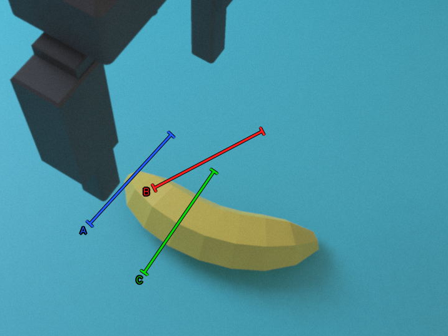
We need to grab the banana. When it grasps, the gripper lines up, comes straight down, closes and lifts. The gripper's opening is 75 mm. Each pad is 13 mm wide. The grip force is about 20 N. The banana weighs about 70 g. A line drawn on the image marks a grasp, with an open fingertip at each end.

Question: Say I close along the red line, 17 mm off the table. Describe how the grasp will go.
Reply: A finger hits the banana on the way in.
